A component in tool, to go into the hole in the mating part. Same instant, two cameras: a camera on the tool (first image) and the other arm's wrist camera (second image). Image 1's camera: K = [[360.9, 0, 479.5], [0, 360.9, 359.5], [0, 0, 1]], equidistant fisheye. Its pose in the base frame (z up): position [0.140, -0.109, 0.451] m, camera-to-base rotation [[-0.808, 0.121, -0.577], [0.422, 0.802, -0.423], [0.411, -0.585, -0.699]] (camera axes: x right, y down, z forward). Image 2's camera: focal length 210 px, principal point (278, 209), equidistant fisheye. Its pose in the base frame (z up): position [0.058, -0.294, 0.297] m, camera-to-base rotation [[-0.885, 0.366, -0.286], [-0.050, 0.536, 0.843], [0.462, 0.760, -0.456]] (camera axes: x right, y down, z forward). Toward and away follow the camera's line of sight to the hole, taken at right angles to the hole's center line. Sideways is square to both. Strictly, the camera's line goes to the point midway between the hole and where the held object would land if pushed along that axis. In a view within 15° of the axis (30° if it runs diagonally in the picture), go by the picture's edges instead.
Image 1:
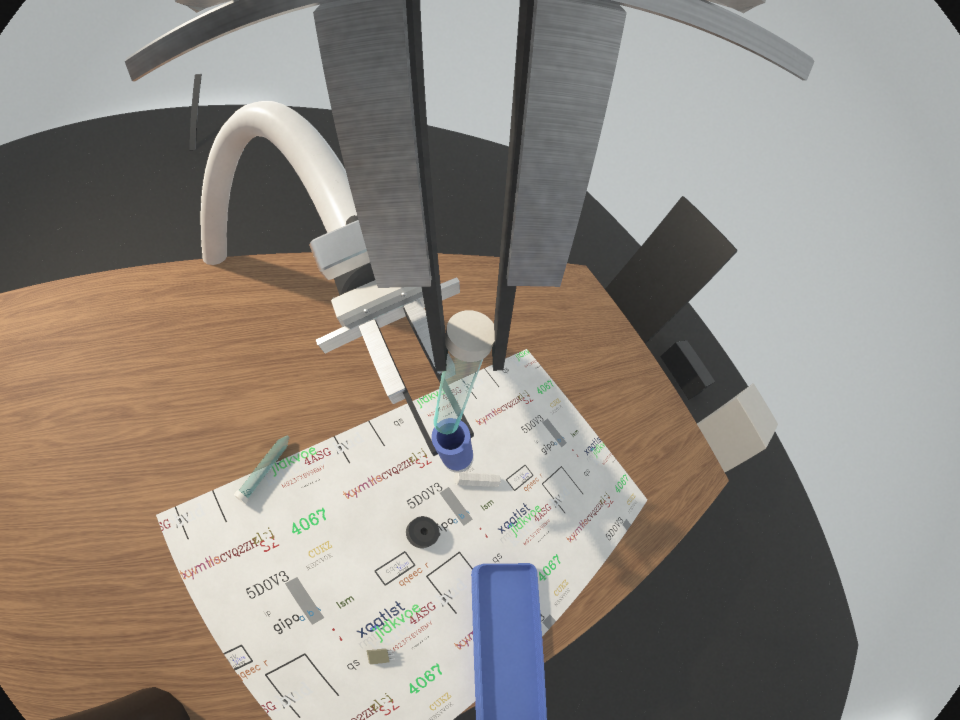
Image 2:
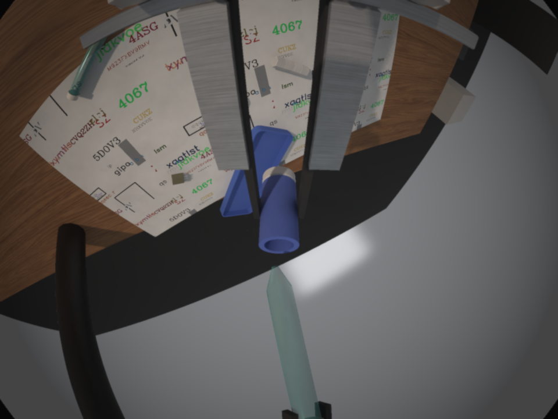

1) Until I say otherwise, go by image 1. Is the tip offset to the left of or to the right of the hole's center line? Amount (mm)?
left, 2.5 mm
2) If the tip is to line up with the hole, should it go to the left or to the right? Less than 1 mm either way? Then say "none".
right
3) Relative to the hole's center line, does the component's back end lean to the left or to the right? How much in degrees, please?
right, 12 degrees
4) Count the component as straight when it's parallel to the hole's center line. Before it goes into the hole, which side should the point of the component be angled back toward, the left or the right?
It should be angled back toward the right.
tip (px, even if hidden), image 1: (444, 429)
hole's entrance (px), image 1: (450, 436)
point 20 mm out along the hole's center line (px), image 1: (447, 426)
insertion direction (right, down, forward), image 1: [0.03, 0.49, 0.87]
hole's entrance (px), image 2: (279, 245)
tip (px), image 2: (274, 266)
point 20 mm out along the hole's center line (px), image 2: (279, 276)
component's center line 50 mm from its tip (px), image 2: (292, 350)
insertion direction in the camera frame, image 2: [0.00, -0.82, 0.57]
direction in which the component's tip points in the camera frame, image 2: [-0.19, -0.85, 0.49]
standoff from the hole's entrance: 14.1 mm
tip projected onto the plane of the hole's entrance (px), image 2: (275, 245)
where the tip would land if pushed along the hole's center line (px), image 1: (446, 436)
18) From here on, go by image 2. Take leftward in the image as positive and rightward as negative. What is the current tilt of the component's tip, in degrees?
11°
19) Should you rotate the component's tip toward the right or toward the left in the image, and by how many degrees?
Toward the right, 11°
